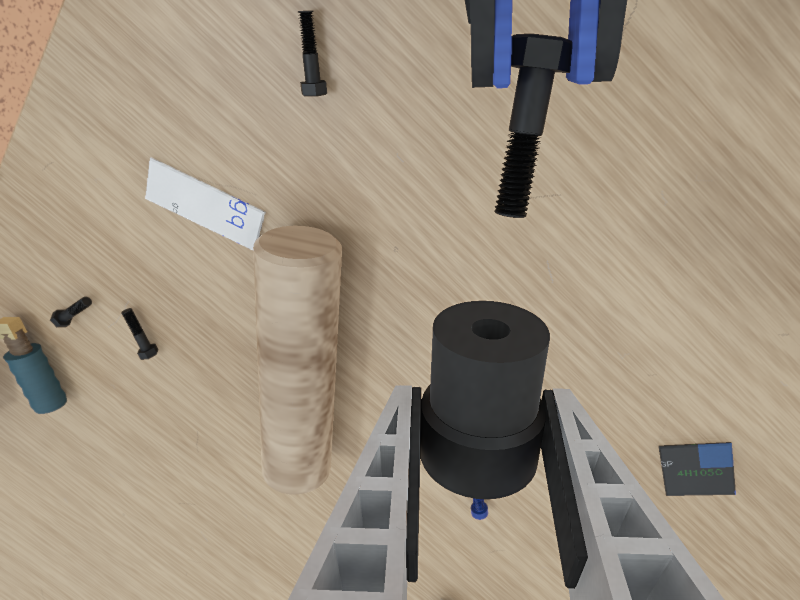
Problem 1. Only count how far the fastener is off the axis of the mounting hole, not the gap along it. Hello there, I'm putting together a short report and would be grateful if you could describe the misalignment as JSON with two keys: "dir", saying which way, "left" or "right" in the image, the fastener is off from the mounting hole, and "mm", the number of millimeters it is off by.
{"dir": "right", "mm": 1.1}
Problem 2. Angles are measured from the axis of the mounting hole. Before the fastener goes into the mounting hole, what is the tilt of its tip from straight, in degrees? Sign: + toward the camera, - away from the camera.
+10°
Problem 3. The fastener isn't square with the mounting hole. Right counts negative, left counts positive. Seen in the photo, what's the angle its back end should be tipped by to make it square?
4°
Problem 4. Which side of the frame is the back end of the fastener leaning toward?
Right
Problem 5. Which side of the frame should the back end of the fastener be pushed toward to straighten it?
Left
